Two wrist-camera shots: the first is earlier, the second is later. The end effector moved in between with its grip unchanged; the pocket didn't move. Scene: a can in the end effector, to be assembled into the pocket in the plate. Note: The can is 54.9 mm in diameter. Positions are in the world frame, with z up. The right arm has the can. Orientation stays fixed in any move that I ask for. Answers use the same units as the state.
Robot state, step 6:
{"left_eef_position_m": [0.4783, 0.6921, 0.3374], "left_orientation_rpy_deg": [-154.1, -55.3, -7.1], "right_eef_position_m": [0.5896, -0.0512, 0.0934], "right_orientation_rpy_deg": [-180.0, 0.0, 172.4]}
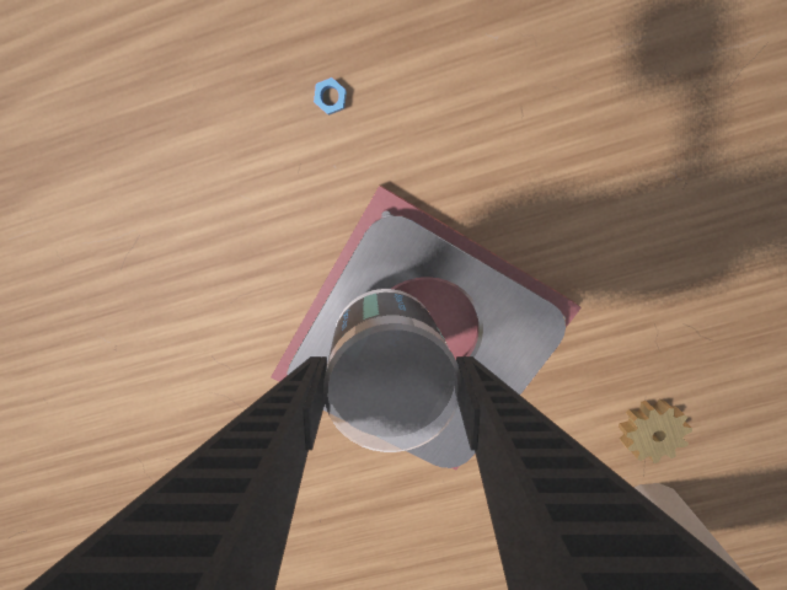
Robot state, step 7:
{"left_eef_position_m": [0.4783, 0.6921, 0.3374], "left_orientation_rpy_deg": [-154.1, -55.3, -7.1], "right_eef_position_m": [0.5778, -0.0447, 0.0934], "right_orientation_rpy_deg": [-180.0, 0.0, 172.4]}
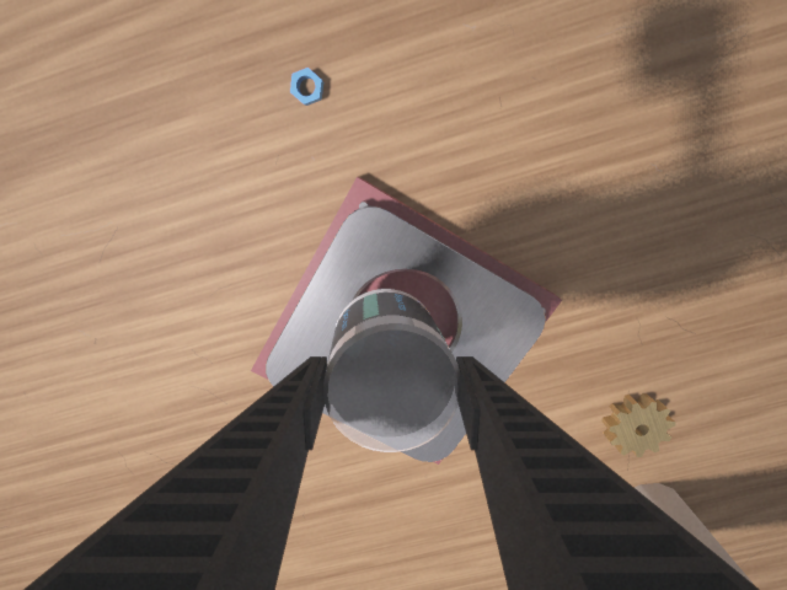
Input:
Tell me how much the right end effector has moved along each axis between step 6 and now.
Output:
[-0.0118, 0.0065, 0.0000]

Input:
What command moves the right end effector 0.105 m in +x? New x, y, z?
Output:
[0.6828, -0.0447, 0.0934]
